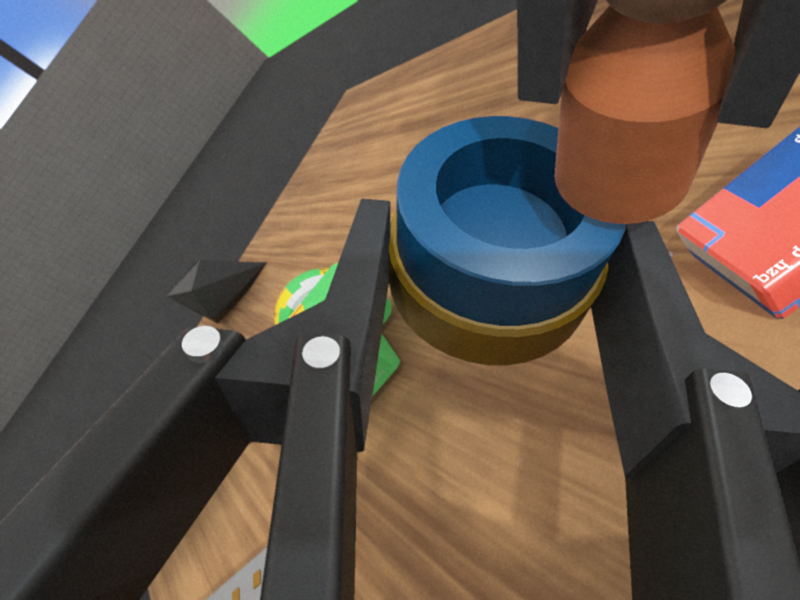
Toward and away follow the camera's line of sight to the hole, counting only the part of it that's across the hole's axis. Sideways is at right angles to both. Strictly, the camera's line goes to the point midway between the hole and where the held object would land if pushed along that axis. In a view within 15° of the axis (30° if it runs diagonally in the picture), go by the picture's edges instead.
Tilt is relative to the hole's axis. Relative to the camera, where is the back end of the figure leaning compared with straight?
Toward the camera
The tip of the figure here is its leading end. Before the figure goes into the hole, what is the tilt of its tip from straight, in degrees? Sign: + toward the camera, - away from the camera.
-7.9°
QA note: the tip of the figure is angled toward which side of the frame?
Right
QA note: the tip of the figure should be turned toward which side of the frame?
Left
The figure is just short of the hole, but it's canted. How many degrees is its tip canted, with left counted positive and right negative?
-10.1°
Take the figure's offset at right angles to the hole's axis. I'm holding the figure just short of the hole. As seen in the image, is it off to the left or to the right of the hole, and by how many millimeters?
To the right, 14.9 mm
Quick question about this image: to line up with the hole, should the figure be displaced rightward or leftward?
It should be displaced leftward.
